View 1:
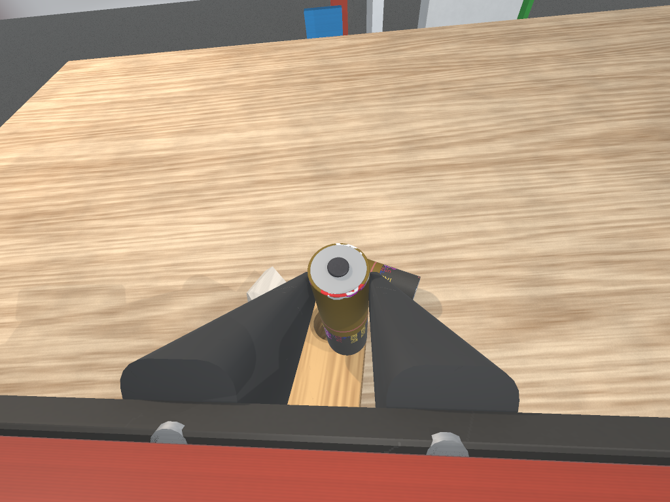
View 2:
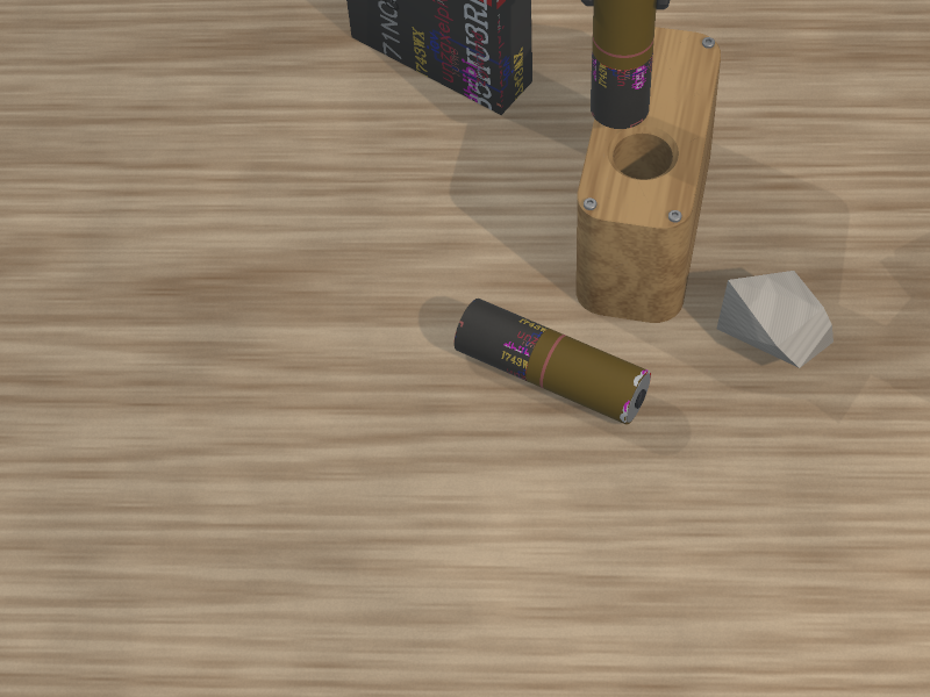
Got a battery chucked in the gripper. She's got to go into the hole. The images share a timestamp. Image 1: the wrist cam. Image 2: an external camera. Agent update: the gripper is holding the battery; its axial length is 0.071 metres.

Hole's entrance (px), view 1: (331, 321)
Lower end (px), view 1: (346, 335)
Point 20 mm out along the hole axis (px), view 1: (328, 306)
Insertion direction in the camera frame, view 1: [0.07, 0.58, 0.81]
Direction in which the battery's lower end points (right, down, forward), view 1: [0.07, 0.55, 0.83]
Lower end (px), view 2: (619, 108)
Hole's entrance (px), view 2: (643, 152)
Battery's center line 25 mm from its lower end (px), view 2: (622, 58)
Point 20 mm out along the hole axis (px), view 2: (645, 115)
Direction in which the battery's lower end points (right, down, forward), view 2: [0.03, 0.59, 0.81]
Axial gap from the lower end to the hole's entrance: 10.0 mm
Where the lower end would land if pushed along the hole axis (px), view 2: (618, 126)
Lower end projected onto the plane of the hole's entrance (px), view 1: (347, 341)

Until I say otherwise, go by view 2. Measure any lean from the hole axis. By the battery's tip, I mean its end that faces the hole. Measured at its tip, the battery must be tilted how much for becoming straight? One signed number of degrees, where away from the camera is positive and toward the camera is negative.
+2°

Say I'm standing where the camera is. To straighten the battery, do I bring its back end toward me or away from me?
Toward

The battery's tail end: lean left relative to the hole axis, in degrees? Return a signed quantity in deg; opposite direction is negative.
0

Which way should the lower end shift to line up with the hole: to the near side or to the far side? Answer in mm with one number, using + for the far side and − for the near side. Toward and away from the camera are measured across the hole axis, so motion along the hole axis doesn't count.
-11.7

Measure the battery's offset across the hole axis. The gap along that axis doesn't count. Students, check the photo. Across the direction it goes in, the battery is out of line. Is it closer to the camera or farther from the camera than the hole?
Farther

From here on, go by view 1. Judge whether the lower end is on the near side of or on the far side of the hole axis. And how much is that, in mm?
13.0 mm to the near side

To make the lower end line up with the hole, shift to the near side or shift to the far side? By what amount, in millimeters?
13.0 mm to the far side
